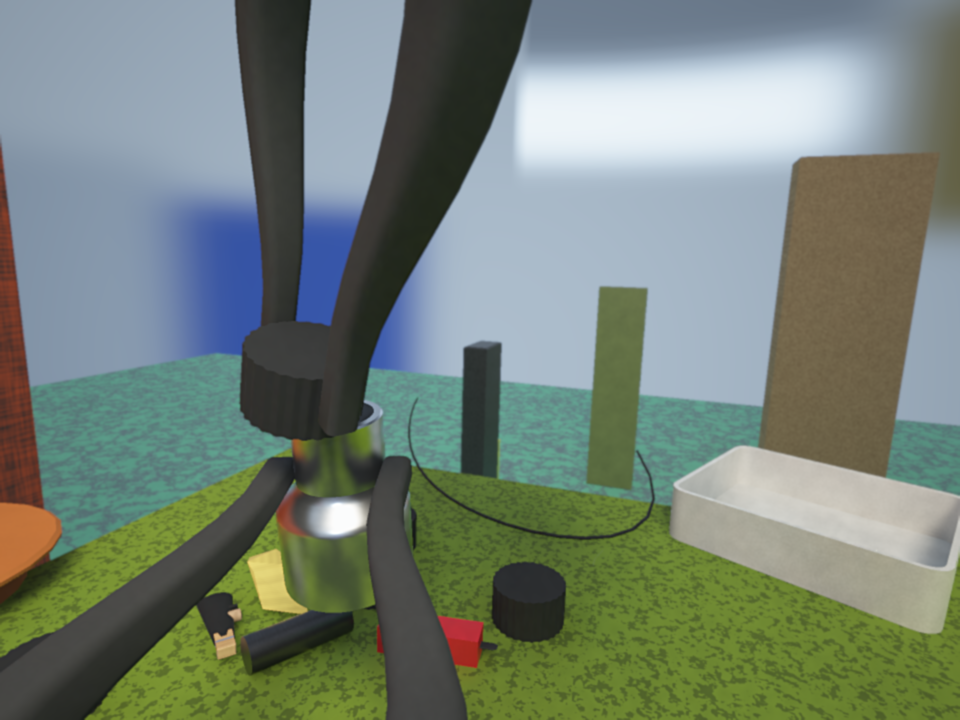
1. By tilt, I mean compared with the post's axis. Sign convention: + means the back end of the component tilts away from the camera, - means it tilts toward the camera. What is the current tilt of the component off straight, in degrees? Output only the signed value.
-14
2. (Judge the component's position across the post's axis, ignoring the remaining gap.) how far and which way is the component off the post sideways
8.2 mm left
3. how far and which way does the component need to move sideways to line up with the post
8.2 mm right
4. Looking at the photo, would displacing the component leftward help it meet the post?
No
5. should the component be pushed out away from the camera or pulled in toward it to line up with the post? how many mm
pushed out away from the camera, 3.2 mm
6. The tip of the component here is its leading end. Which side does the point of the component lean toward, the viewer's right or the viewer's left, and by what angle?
The viewer's left, 11°
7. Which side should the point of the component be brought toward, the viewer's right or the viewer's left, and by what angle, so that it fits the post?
The viewer's right, 11°
